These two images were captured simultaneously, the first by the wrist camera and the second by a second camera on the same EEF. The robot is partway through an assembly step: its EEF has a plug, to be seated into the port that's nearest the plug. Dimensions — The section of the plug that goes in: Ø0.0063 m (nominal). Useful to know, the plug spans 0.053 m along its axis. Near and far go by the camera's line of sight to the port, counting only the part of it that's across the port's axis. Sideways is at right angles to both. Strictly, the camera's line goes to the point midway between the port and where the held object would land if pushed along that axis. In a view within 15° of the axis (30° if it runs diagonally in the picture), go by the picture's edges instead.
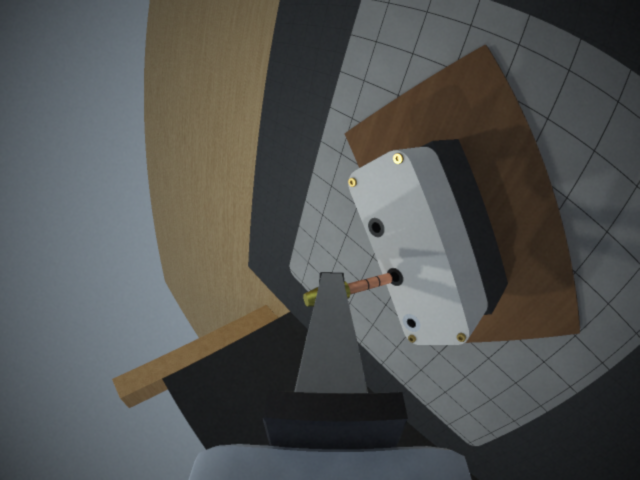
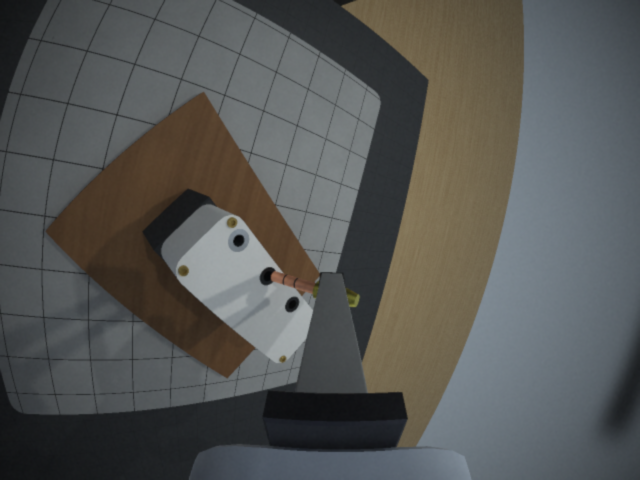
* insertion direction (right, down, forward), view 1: [0.71, -0.30, 0.64]
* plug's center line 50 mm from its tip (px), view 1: (311, 298)
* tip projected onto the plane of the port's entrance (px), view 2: (271, 274)
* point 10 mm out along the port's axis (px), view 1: (385, 283)
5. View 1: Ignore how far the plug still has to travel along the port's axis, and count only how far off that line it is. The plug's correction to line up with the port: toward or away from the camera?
Toward
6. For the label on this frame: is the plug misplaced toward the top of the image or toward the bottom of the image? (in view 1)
Top
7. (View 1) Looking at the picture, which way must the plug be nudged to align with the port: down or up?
Down
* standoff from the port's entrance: 2 mm
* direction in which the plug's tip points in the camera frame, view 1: [0.91, -0.16, 0.39]
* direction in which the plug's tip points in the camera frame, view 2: [-0.88, -0.19, 0.44]
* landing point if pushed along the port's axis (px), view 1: (391, 276)
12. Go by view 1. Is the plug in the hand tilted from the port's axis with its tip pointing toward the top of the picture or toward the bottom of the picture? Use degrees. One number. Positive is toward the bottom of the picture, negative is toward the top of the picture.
+16
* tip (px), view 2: (273, 275)
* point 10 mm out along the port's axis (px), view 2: (277, 282)
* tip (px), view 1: (389, 277)
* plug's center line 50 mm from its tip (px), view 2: (350, 299)
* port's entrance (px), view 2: (268, 276)
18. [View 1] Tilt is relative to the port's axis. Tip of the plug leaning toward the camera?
Yes
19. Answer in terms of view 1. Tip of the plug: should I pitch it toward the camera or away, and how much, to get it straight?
Away, 12°
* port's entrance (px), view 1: (395, 277)
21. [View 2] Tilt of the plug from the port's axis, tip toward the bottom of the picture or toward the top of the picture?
down
